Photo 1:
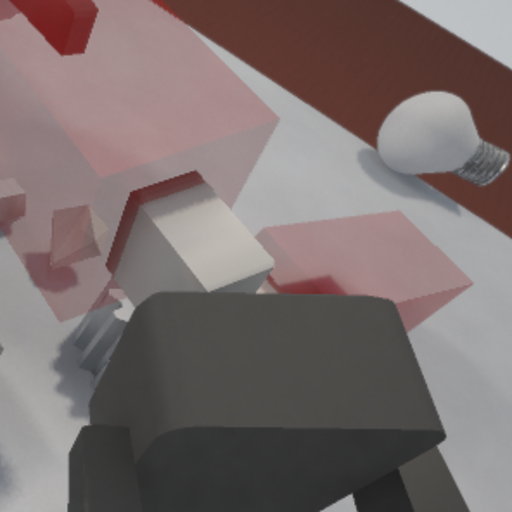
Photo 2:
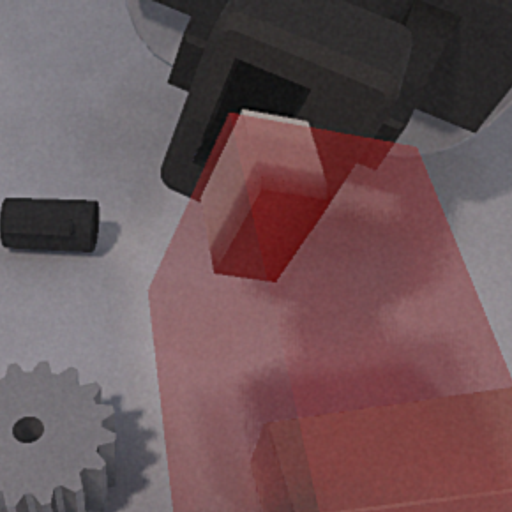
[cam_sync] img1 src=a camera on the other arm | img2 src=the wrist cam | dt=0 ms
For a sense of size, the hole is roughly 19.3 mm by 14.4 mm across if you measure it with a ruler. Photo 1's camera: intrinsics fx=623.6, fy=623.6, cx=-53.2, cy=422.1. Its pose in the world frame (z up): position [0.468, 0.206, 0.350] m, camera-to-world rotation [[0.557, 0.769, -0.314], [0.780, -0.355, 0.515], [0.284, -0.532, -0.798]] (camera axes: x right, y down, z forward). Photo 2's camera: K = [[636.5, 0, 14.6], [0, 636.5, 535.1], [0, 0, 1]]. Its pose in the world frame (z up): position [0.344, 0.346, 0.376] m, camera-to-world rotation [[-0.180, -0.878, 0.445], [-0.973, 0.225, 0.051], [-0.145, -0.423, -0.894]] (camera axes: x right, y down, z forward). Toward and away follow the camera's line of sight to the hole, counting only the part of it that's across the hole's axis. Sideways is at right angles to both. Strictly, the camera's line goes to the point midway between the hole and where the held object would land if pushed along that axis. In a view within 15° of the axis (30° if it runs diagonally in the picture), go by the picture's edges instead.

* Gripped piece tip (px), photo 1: [219, 313]
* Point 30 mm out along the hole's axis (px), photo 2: [204, 220]
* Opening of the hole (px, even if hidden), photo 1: [250, 349]
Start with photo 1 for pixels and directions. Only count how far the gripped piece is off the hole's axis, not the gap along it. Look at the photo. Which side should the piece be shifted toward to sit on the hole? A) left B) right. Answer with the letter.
B
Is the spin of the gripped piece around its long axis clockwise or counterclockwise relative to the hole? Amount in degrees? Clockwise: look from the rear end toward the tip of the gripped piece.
1° clockwise
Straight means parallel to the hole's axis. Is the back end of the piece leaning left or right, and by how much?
Left, 21°
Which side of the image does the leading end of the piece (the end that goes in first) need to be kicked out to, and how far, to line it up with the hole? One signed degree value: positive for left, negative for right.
21°
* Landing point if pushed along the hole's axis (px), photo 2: [259, 139]
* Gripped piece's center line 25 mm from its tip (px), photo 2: [273, 257]
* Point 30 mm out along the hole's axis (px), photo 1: [213, 200]
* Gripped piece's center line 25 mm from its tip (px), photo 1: [134, 203]
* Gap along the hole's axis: 7.2 mm
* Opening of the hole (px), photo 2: [247, 128]
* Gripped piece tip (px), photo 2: [250, 159]
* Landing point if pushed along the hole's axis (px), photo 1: [228, 352]
